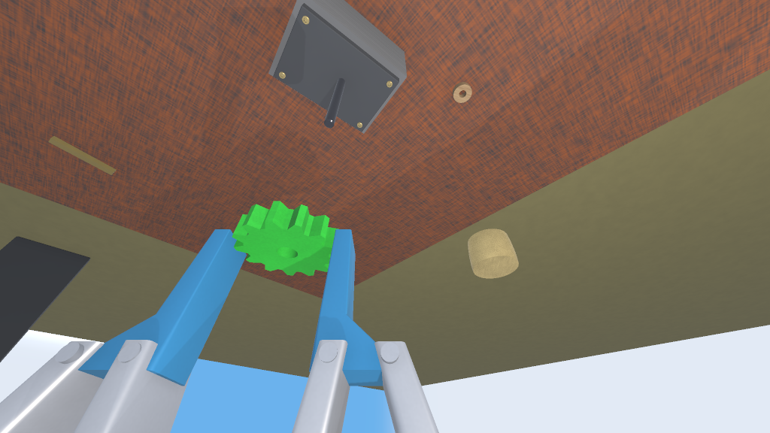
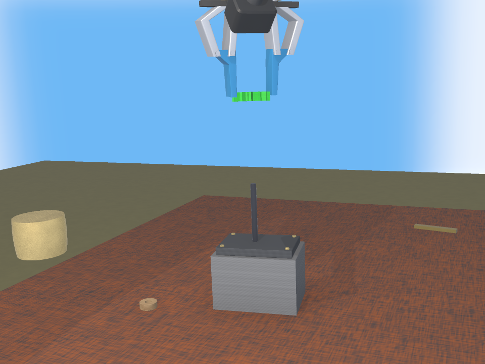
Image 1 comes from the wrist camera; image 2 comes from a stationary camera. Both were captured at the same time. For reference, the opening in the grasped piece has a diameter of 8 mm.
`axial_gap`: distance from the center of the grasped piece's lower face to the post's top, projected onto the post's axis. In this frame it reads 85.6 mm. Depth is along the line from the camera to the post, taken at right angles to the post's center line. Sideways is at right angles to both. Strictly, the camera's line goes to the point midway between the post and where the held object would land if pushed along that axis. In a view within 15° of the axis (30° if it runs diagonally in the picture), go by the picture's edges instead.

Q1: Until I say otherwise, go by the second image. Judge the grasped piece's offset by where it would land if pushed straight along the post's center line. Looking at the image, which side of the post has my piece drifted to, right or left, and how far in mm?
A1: Right, 1.2 mm
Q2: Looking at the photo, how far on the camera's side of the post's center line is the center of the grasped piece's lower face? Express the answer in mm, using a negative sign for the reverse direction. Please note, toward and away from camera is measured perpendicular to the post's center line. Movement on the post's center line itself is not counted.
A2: 0.3
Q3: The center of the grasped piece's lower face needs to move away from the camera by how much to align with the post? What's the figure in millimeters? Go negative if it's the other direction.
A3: 0.3
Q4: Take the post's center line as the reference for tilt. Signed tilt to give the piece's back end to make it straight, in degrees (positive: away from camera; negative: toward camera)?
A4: -3°
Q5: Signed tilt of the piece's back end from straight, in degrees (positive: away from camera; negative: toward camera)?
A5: +3°
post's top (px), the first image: (328, 124)
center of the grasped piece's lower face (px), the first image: (293, 233)
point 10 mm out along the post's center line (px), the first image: (326, 133)
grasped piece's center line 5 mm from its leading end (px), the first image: (289, 243)
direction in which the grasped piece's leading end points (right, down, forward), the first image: [0.02, -0.77, 0.64]
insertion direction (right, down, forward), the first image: [0.00, -0.74, 0.67]
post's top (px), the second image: (253, 183)
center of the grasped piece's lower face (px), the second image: (251, 101)
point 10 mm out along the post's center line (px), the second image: (252, 174)
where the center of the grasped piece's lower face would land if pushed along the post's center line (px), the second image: (254, 183)
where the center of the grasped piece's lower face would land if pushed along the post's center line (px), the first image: (327, 123)
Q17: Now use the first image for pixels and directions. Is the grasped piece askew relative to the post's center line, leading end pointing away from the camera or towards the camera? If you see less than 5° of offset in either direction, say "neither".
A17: neither
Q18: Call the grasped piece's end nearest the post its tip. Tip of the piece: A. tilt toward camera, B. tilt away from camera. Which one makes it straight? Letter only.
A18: B
